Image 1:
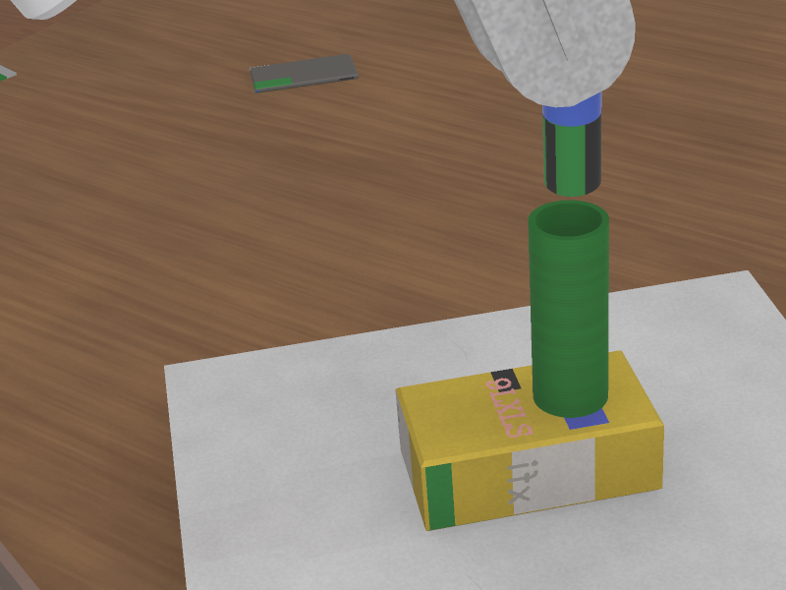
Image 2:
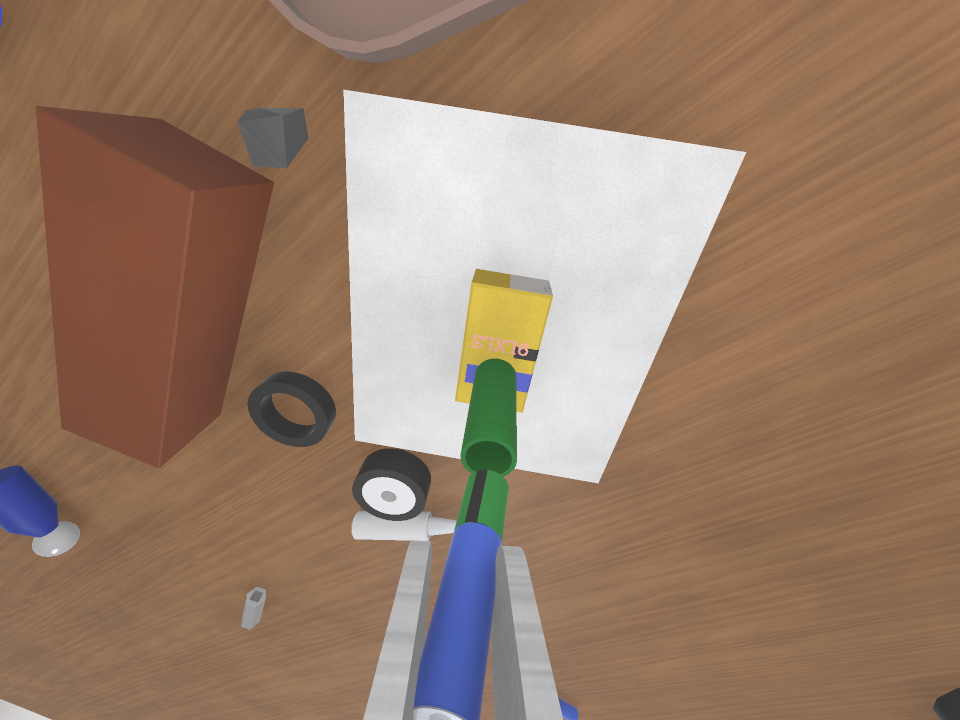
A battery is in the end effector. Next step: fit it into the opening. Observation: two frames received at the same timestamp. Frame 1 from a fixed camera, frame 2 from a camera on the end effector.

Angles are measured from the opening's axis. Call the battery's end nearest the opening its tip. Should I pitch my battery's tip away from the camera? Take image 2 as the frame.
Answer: No.
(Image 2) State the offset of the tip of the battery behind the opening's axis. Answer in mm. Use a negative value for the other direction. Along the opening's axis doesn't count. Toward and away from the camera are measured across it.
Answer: 1
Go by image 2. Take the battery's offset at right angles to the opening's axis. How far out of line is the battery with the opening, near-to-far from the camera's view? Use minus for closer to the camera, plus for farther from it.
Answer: +1 mm
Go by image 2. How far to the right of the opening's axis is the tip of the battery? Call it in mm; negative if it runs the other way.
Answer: 0
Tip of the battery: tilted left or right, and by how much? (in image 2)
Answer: Right by 5.0°
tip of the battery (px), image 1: (572, 182)
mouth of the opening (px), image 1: (568, 219)
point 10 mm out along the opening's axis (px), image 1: (567, 172)
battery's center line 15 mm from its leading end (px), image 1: (571, 112)
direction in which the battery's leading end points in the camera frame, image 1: [0.08, 0.79, 0.61]
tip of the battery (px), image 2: (488, 484)
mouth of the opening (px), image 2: (488, 458)
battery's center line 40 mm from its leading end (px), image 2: (448, 689)
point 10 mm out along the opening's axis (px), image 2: (485, 489)
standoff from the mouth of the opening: 7 mm
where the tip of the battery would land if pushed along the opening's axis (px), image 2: (489, 461)
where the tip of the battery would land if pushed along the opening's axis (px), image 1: (572, 217)
